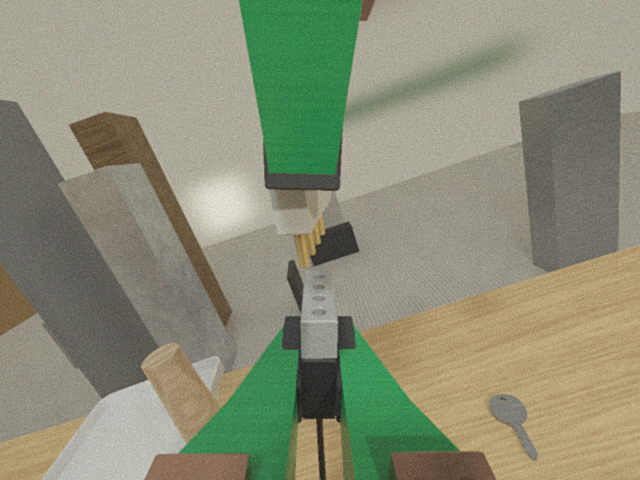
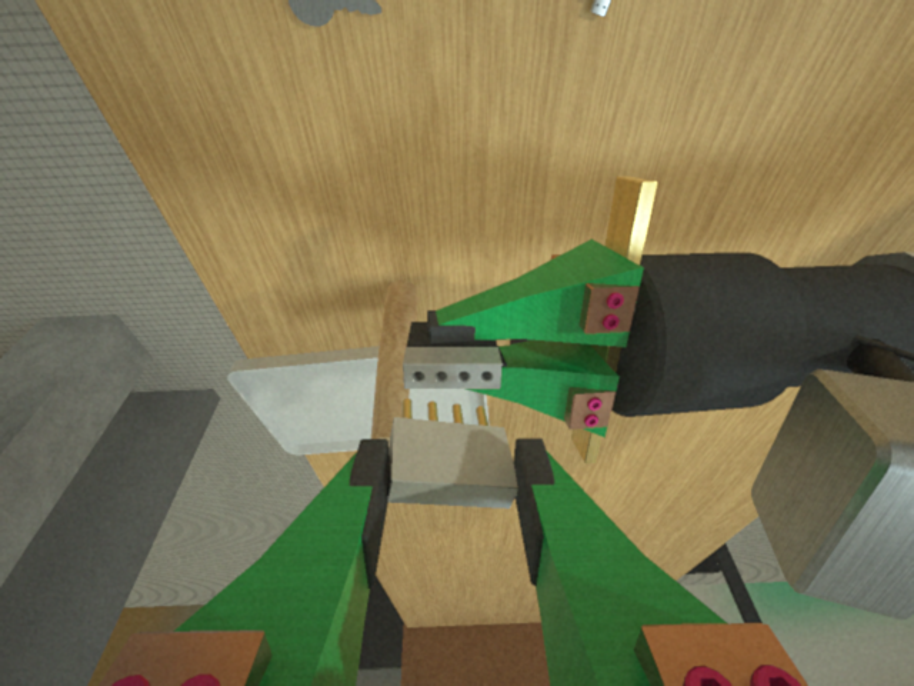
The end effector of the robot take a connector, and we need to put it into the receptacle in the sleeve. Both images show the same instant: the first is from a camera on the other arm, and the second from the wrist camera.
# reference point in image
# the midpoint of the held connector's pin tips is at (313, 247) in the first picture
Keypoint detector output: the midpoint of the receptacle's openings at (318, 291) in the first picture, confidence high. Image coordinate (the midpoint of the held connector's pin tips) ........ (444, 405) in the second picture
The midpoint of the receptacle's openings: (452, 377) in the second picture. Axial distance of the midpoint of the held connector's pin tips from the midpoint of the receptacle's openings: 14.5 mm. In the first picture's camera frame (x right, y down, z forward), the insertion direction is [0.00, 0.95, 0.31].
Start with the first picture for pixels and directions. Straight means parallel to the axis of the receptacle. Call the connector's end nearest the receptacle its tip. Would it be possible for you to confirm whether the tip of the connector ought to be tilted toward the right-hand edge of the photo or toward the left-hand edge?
It ought to be tilted toward the left-hand edge.
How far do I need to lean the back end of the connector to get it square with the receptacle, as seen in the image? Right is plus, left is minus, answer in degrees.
7°
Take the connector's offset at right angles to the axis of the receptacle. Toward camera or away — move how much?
2.6 mm toward the camera.
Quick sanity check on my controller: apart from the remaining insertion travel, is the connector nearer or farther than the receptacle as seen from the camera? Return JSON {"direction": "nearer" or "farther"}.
{"direction": "farther"}
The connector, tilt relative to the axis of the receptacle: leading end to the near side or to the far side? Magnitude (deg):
Far side, 5°
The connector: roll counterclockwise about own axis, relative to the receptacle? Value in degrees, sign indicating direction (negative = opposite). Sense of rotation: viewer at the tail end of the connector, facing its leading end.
-12
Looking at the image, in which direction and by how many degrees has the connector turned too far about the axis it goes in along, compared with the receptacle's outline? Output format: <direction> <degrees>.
clockwise 12
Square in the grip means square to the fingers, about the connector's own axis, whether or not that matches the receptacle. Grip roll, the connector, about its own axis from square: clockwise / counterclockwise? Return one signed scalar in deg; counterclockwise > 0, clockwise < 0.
-13
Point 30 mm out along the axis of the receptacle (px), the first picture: (318, 202)
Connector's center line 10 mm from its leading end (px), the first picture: (309, 218)
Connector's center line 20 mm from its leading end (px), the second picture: (449, 455)
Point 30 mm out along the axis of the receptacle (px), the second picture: (452, 433)
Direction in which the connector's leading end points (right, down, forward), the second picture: [-0.10, -0.56, 0.82]
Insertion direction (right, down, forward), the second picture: [-0.02, -0.46, 0.89]
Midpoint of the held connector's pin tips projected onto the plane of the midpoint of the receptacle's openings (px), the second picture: (444, 381)
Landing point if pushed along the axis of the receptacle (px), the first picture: (313, 287)
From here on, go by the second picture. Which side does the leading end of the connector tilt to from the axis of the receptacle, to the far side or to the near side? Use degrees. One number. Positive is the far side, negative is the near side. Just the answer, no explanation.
-7
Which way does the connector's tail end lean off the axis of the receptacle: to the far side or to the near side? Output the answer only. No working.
Far side
